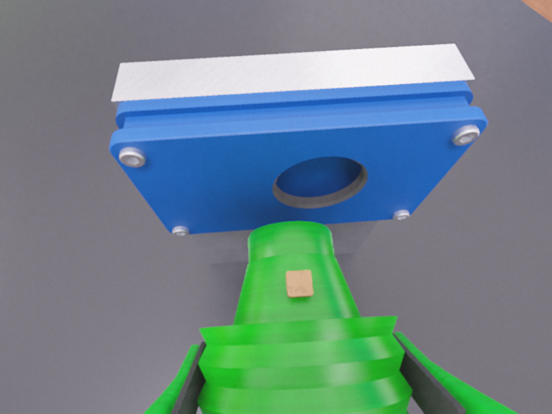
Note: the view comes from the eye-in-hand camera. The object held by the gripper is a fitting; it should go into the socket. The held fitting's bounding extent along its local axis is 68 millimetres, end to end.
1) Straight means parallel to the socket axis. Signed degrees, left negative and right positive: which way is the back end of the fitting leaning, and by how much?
-2°
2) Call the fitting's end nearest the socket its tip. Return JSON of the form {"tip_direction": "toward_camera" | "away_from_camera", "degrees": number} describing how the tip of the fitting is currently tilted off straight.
{"tip_direction": "toward_camera", "degrees": 6}
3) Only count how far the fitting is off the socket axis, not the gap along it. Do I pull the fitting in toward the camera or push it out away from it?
Pull it in toward the camera, 9.1 mm.
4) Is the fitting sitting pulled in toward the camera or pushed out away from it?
Pushed out away from the camera, 9.1 mm.
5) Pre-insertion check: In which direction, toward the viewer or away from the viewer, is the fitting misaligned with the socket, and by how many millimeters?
Away from the viewer, 9.1 mm
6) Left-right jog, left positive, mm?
-12.3 mm
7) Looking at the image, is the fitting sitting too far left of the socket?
Yes
